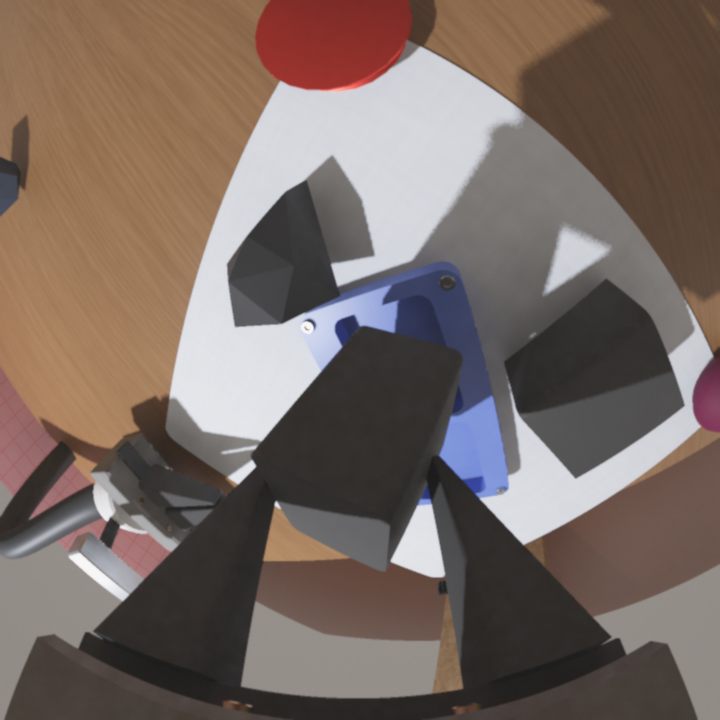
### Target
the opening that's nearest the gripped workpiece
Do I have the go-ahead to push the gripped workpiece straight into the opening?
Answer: Not yet. Tilt the gripped workpiece's tail end 14° to the right and 10° toward the viewer, pivoting on its leading end. Roll it 24° anticlockwise, as seen from its tail end. Move the gripped workpiece 3.3 mm to the left and 1.3 mm toward the viewer. Then slide it straight in.
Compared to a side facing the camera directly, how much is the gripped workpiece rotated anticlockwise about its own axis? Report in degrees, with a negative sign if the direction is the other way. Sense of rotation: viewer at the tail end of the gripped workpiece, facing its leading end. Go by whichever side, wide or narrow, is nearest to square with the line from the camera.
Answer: 17
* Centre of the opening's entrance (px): (402, 368)
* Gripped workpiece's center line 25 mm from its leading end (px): (378, 440)
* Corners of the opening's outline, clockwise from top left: (329, 322), (427, 291), (466, 410), (381, 426)
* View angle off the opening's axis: 34°
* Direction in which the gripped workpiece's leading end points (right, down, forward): [0.46, -0.59, 0.66]
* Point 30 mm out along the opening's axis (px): (392, 413)
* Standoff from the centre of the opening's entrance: 15.5 mm
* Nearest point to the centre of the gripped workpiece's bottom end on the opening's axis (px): (397, 389)
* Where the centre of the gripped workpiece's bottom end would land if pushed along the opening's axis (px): (408, 372)
